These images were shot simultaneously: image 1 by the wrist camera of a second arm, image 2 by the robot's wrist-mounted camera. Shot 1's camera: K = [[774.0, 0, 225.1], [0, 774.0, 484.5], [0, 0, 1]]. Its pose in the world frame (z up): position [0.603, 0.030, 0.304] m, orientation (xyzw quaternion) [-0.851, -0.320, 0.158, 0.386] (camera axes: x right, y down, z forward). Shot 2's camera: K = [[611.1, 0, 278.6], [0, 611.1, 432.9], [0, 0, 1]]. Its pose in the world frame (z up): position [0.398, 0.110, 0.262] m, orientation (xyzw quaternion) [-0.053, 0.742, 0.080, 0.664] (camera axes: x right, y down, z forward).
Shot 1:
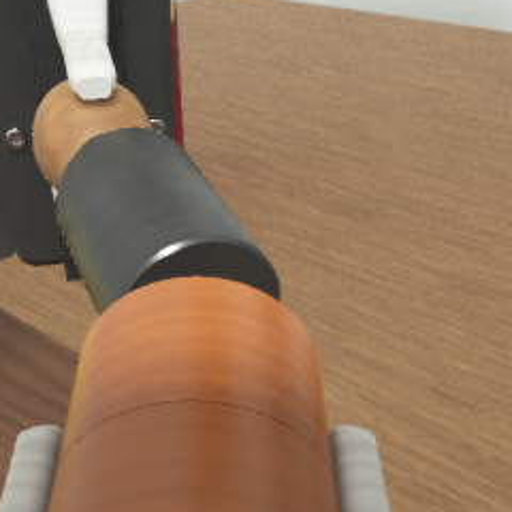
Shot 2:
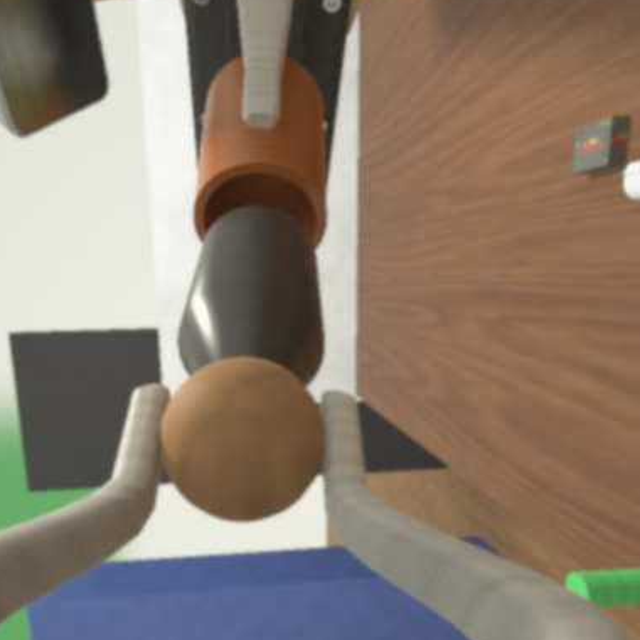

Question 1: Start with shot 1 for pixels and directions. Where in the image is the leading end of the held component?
(199, 321)

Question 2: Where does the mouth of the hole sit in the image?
(199, 381)

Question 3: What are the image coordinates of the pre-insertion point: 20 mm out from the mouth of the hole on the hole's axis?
(202, 294)

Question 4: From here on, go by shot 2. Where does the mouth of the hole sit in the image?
(260, 223)

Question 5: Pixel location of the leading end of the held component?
(258, 263)

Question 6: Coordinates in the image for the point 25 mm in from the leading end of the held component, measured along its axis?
(254, 318)

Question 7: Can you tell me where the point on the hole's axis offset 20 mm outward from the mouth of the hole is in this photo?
(257, 287)

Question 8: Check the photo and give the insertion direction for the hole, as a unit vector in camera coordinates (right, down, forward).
[0.02, -0.86, 0.52]

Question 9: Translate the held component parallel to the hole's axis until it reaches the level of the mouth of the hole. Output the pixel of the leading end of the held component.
(260, 221)

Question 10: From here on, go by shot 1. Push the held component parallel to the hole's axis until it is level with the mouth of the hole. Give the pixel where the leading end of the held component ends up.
(197, 382)

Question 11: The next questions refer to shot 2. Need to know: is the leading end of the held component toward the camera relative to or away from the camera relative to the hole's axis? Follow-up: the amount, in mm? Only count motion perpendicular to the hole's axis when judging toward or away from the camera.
0.3 mm toward

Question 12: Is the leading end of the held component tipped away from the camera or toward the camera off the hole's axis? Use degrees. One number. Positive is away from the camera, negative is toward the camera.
21

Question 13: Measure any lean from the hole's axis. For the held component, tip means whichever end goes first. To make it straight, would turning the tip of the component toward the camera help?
Yes
